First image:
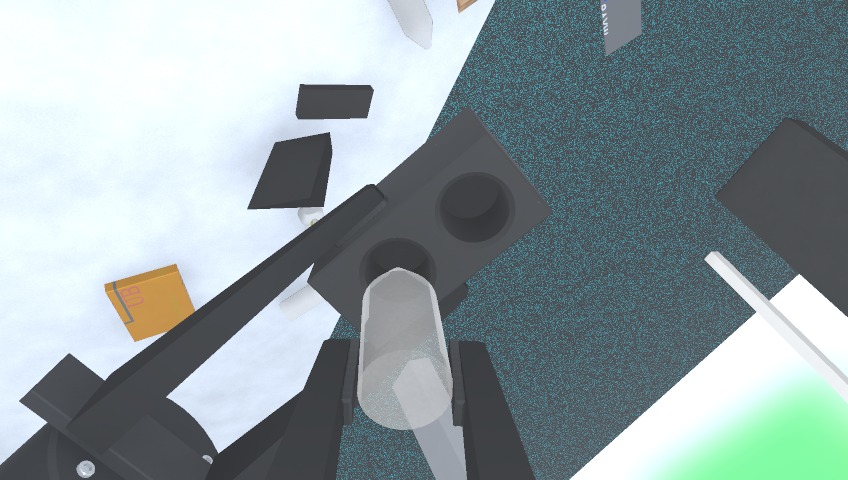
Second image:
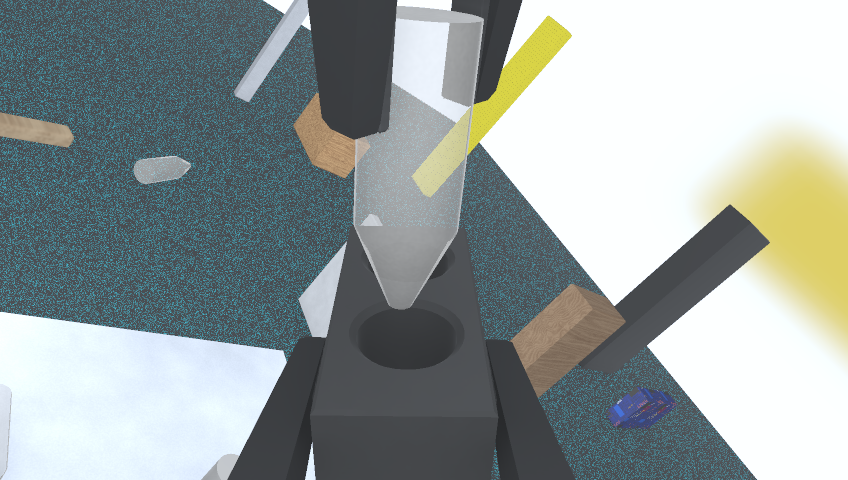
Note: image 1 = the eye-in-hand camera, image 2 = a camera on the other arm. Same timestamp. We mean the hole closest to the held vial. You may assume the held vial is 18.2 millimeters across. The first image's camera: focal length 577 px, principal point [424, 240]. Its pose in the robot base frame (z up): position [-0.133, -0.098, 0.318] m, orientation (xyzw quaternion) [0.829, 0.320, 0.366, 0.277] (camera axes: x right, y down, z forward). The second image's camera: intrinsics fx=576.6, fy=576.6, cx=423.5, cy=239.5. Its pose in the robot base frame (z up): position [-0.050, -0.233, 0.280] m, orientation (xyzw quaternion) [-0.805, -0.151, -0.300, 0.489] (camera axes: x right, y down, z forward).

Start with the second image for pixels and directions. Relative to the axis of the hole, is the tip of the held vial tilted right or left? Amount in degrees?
3° left
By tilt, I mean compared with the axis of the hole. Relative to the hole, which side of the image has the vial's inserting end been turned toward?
Left
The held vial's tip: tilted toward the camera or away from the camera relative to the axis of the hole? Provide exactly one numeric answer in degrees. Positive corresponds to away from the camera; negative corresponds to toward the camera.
-1
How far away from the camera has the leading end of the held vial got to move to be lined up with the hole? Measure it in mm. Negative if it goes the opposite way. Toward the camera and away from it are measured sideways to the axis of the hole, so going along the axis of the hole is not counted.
-2
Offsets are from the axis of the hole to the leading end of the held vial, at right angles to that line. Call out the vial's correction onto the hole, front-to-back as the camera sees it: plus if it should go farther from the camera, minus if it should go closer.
-2 mm
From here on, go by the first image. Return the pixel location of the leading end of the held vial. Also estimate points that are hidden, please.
[398, 275]
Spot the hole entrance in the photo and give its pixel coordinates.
[397, 274]
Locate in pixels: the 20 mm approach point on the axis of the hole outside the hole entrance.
[396, 307]
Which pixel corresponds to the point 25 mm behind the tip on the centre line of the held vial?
[401, 322]
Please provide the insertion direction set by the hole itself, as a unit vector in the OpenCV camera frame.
[-0.02, -0.35, 0.94]
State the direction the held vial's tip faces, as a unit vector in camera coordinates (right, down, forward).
[-0.07, -0.38, 0.92]
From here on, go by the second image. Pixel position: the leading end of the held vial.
[399, 302]
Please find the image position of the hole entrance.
[407, 330]
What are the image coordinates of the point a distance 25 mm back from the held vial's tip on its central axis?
[409, 176]
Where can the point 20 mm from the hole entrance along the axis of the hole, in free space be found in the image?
[408, 237]
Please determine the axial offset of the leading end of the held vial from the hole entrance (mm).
5
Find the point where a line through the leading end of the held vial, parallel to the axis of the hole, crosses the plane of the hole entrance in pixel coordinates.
[399, 325]
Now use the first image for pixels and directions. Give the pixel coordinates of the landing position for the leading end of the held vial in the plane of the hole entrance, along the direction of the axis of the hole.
[398, 267]
